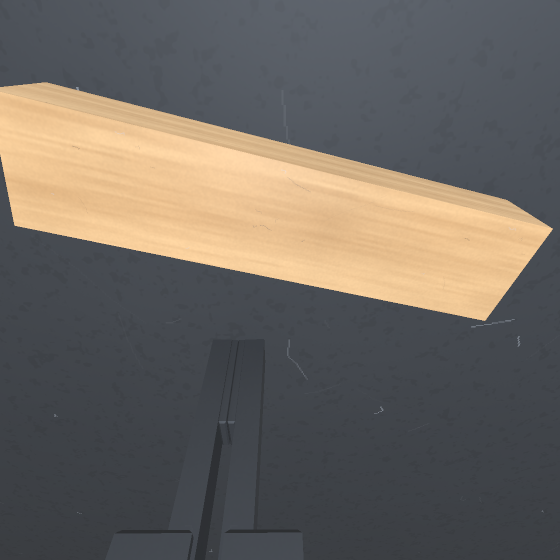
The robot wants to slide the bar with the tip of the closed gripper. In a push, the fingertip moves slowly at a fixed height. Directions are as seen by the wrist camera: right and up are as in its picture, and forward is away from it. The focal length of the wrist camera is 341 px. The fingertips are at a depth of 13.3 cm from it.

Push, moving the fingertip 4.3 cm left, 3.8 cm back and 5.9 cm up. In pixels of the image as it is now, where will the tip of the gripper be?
(67, 168)

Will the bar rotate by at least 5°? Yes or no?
Yes
